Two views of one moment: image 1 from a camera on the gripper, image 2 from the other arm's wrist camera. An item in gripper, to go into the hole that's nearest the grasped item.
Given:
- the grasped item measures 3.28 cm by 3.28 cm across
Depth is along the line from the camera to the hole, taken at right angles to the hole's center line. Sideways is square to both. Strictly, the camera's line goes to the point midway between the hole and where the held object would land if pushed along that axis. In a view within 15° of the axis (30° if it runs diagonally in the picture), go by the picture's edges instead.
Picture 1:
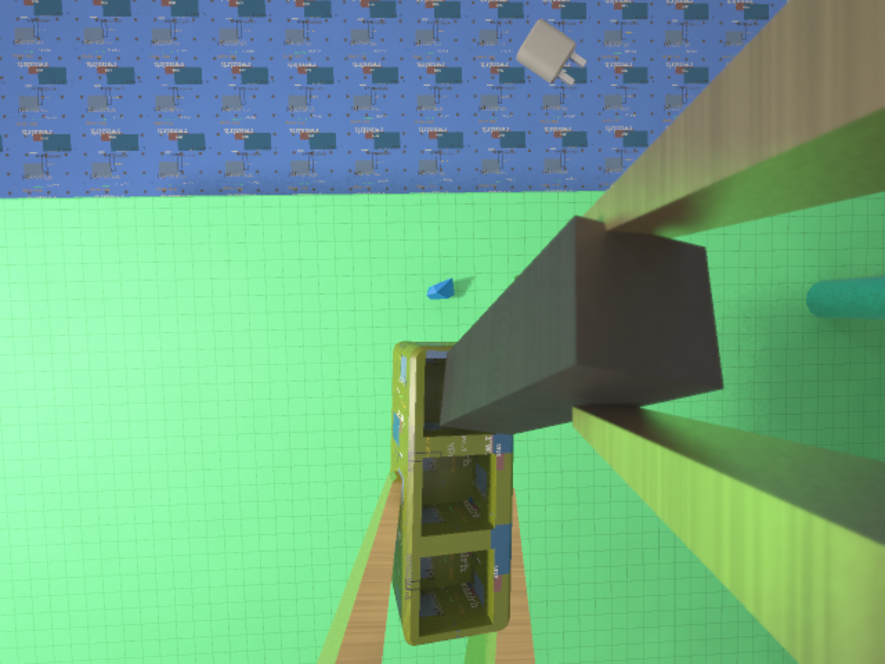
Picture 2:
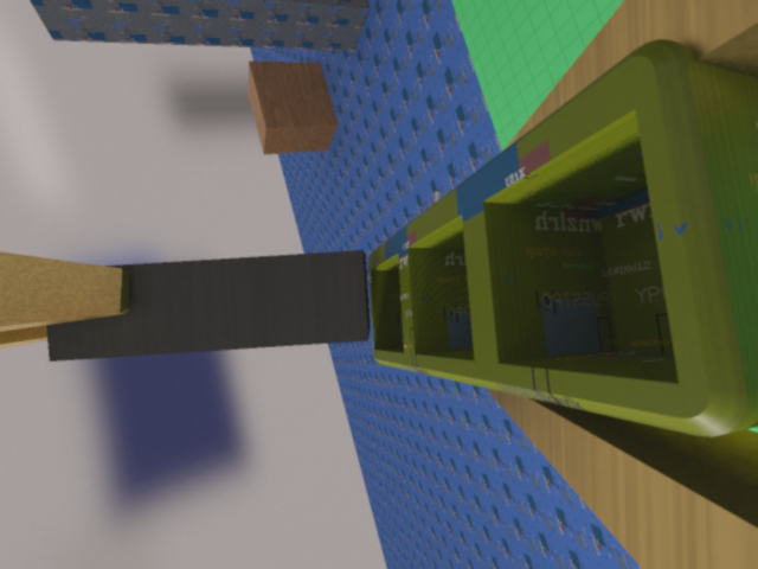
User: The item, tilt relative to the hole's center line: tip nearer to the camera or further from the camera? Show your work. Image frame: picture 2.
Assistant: If it were straight, the item would be seen about 74° from end-on
It's seen about 92° from end-on
Its tail end leans 92 - 74 = 18° further from the camera, so its tip points nearer to the camera
Answer: Nearer
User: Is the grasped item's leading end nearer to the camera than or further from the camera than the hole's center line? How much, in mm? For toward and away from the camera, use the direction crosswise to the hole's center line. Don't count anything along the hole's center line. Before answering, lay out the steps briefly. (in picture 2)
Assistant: Picture 2: tip at (366, 292), hole at (385, 306)
Picture 1: tip at (478, 393), hole at (461, 397)
Let g be the gap along the axis, d the offset away from picture 2's camera, and s the offset downward in picture 2
s ≈ -5.5 mm
In picture 2 it looks 7.2 mm out along the axis: 0.95 g + 0.32 d + 0.01 s = 7.2
In picture 1 it looks -5.0 mm across the axis (down is positive): -0.92 d + 0.4 s = -5.0
Solving: g = 6.6 mm, d = 3.0 mm
Answer: Further, 3.0 mm
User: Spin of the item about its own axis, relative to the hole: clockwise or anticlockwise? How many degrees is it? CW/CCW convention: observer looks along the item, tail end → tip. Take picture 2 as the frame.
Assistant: Clockwise, 9°
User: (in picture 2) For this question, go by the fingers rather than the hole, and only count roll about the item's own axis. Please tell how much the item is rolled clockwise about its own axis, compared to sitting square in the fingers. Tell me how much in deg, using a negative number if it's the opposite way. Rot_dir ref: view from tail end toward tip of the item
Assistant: 10
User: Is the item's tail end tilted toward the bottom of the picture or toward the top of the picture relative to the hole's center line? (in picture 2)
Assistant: Down
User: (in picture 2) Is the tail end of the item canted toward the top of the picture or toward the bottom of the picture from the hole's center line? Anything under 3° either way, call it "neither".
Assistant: neither
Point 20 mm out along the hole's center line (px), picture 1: (475, 404)
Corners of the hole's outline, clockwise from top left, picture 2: (370, 270), (398, 253), (404, 353), (374, 349)
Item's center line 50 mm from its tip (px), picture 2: (242, 300)
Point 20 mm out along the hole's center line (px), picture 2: (335, 307)
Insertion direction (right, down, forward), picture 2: [0.95, -0.01, 0.32]
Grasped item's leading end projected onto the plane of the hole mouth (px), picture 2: (382, 292)
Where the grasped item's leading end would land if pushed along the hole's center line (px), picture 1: (473, 391)
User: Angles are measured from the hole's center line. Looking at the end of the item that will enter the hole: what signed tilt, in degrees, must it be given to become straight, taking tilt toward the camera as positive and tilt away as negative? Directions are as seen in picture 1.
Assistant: 9°
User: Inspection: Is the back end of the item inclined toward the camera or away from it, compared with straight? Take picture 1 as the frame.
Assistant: The back end is inclined 9° toward the camera.
